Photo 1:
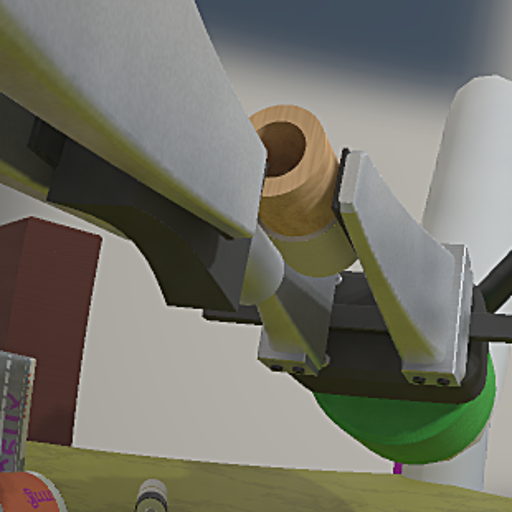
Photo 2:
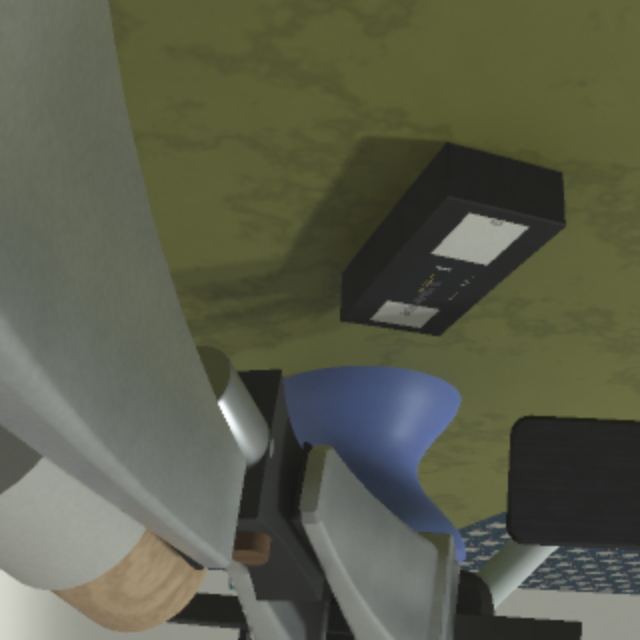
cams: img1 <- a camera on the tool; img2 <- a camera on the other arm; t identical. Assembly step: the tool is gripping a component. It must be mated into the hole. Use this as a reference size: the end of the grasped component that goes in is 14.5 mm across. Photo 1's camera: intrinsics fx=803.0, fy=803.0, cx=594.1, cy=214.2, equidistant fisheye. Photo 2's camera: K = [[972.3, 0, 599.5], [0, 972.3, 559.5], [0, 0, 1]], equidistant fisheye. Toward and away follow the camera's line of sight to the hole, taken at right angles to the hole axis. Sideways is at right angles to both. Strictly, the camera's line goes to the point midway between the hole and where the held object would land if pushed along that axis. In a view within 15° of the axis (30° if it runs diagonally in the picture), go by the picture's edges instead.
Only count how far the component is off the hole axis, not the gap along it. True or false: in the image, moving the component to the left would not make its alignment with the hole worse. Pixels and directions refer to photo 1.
False

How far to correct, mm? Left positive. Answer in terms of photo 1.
-19.6 mm

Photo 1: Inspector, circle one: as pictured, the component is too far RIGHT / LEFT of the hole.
Left

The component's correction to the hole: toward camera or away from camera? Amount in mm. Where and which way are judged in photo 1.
Away from camera, 23.6 mm.

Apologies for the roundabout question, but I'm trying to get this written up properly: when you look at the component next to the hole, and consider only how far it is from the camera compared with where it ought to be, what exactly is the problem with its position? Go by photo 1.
It's too close to the camera
